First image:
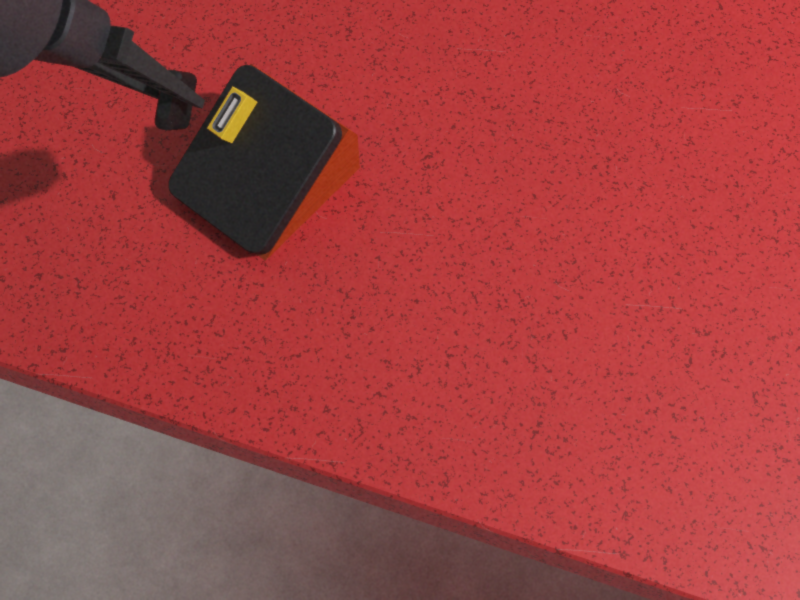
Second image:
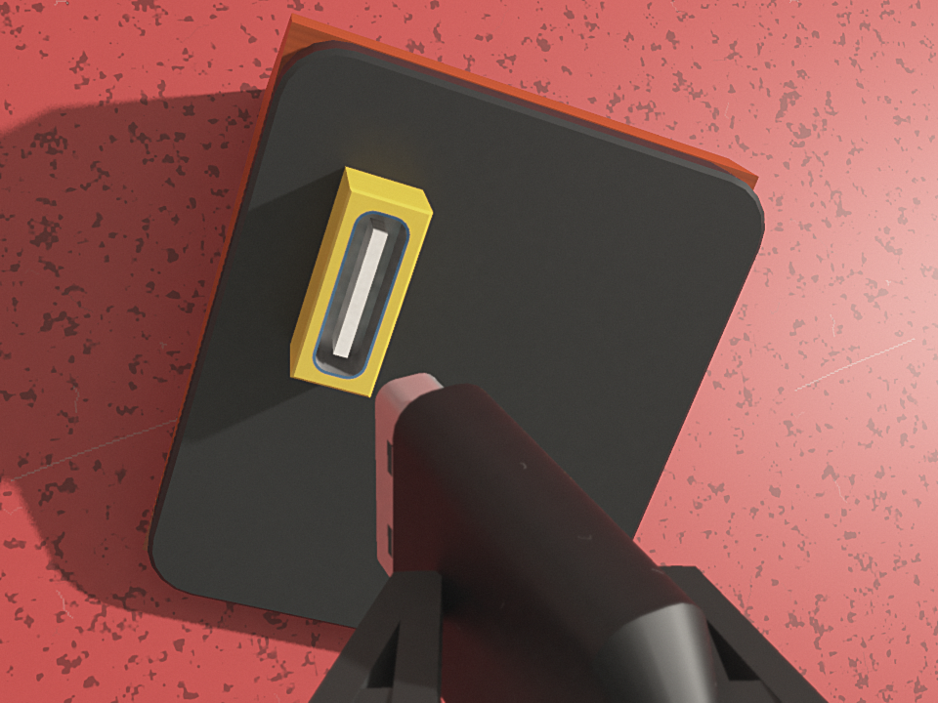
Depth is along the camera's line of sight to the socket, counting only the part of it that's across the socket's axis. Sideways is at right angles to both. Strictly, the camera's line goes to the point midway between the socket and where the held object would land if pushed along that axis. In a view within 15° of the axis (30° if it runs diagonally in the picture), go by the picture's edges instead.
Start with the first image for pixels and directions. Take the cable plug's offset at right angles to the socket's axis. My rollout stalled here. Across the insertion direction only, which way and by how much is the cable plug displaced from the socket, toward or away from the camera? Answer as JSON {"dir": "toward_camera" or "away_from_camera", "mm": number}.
{"dir": "toward_camera", "mm": 2.7}
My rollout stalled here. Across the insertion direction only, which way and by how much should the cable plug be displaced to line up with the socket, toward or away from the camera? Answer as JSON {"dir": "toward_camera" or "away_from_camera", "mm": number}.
{"dir": "away_from_camera", "mm": 2.7}
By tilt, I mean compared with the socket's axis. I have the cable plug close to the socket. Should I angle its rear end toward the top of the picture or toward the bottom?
Top
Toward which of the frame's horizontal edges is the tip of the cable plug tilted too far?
Toward the top edge
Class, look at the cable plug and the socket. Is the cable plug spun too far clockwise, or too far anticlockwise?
anticlockwise
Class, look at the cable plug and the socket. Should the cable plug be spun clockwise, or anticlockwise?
clockwise
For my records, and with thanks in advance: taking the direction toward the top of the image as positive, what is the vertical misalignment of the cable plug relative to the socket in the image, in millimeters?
-3.6 mm
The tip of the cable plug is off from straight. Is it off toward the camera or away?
away
